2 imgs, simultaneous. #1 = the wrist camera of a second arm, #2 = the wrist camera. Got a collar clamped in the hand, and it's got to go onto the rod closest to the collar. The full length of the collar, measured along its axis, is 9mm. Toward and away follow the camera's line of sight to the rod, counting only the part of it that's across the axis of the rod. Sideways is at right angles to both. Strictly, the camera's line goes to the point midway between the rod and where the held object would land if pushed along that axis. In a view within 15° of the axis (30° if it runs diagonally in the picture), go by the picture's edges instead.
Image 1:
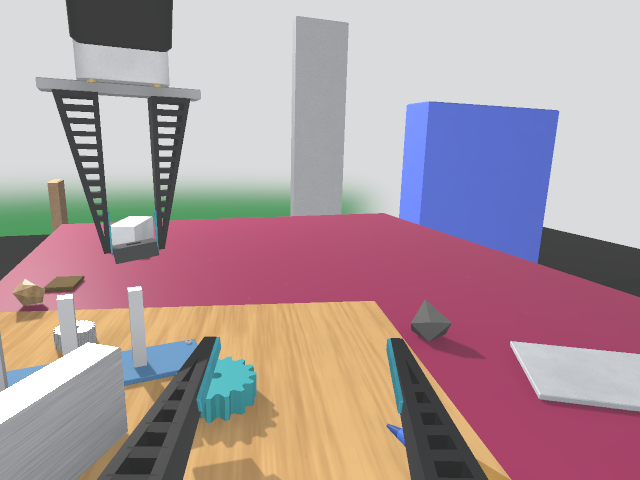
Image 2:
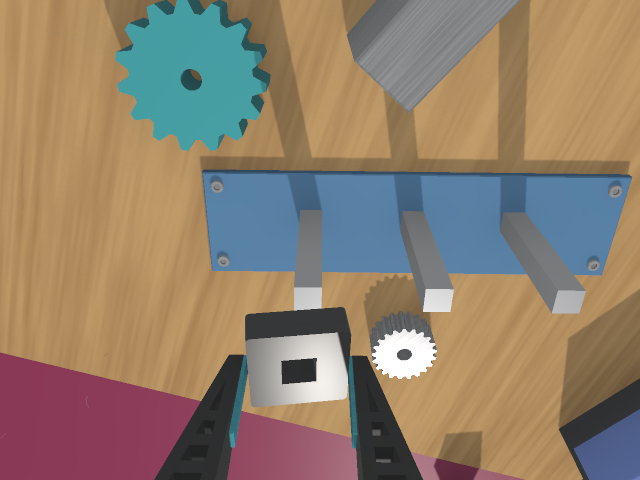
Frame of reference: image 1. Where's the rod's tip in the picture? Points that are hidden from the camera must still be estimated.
(134, 288)

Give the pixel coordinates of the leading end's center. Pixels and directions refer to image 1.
(136, 257)

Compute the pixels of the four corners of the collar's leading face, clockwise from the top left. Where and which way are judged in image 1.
(114, 259), (155, 250), (159, 255), (115, 264)

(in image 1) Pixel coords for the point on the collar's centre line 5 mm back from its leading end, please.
(135, 249)

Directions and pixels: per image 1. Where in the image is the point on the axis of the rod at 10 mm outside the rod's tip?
(133, 274)

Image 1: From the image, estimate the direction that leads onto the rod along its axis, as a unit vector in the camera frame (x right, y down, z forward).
[-0.03, 0.97, 0.22]

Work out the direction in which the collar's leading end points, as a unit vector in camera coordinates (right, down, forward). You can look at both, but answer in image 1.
[0.14, 0.98, 0.17]

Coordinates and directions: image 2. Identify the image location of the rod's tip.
(307, 299)

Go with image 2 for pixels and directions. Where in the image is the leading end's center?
(296, 344)

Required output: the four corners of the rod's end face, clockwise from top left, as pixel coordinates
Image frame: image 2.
(293, 287), (321, 287), (321, 310), (294, 310)

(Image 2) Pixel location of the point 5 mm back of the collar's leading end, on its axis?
(297, 358)

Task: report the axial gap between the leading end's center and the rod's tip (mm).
21.4

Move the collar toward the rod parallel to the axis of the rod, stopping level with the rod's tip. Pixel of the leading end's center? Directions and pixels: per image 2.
(299, 299)

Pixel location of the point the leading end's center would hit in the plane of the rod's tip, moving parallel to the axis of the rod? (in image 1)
(139, 288)

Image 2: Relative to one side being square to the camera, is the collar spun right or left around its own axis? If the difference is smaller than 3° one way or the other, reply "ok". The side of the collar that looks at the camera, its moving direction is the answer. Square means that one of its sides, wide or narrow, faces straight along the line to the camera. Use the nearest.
right

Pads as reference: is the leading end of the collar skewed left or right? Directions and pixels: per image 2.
left

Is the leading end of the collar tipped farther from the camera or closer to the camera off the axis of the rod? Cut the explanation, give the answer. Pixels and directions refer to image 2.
closer

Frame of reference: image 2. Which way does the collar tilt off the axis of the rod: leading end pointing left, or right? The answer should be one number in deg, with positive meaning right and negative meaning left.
-8

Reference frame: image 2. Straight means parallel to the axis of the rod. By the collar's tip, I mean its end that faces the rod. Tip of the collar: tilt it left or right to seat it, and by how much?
Right by 8°
